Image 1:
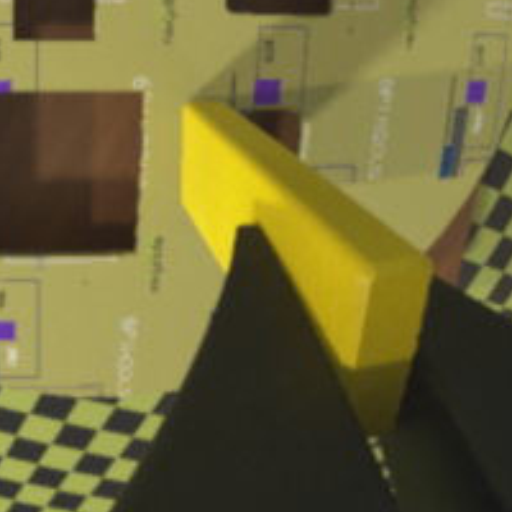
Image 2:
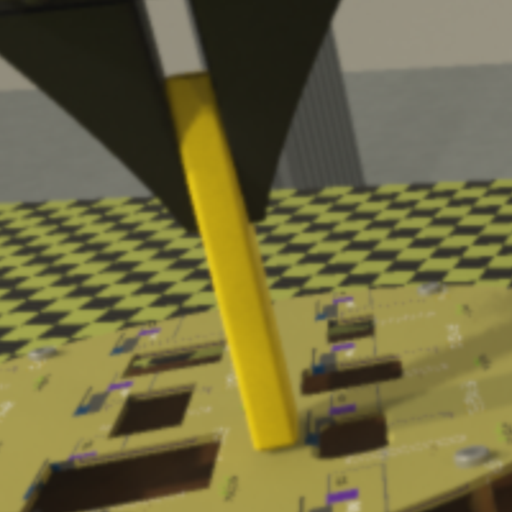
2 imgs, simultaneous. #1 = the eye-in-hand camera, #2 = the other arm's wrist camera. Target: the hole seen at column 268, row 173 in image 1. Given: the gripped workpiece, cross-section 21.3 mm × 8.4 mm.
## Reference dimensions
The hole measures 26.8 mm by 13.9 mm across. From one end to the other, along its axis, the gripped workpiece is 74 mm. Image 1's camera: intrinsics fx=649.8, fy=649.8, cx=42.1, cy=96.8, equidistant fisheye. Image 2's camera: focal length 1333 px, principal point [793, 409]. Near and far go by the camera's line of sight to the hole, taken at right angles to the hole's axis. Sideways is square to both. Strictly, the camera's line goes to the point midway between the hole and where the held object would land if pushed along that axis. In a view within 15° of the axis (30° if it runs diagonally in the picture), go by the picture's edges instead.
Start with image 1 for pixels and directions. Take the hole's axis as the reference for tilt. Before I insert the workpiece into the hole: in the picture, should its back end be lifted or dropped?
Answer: Dropped

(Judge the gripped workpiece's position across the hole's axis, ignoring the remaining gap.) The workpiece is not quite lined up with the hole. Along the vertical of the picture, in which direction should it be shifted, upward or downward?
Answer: Downward

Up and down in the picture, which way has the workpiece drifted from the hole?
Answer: Up

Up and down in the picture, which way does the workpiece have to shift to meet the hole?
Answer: Down

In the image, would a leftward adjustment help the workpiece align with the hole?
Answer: No

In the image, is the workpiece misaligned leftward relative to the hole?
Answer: Yes

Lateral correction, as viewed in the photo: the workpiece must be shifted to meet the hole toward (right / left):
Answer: Right
